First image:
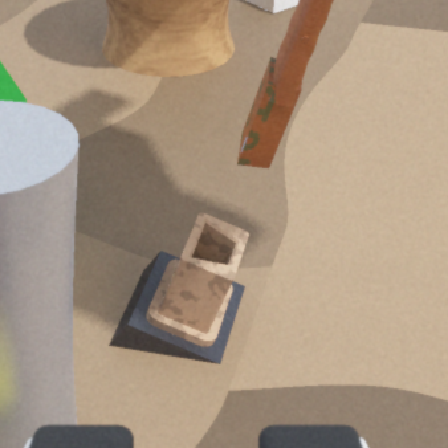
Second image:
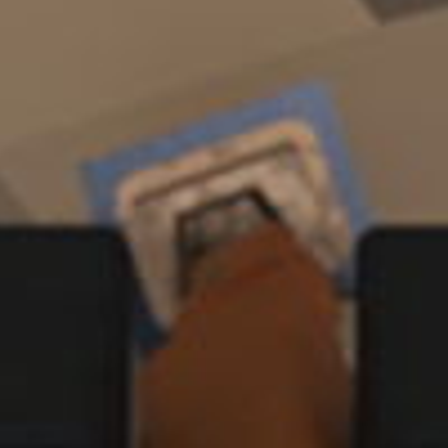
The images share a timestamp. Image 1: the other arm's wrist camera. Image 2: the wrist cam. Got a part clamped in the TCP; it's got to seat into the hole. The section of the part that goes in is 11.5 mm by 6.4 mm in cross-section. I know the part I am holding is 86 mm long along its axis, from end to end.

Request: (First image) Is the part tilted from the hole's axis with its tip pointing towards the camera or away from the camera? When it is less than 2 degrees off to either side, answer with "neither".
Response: neither

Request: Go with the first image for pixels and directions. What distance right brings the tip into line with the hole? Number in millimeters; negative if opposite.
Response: 0.4

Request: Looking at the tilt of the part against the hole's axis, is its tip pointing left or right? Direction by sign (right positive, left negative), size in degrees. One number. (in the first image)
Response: 2.0

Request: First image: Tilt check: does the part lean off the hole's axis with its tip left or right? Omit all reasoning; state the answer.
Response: Right

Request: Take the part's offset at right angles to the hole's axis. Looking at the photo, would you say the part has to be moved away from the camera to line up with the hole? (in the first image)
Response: Yes

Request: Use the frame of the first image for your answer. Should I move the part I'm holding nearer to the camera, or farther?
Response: I should move it farther.

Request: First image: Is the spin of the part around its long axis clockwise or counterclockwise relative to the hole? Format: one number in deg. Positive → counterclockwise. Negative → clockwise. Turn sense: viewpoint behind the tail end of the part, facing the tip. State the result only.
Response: 7.2
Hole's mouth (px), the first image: (216, 245)
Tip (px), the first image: (254, 154)
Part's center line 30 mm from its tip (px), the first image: (307, 21)
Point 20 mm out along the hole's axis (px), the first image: (248, 173)
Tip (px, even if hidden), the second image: (254, 274)
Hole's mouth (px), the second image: (229, 240)
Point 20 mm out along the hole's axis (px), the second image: (224, 268)
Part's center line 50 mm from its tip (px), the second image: (248, 425)
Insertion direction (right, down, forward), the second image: [0.02, 0.11, 0.99]
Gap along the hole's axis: 26.4 mm
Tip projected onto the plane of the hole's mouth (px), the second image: (258, 236)
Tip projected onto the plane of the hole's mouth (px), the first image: (210, 251)
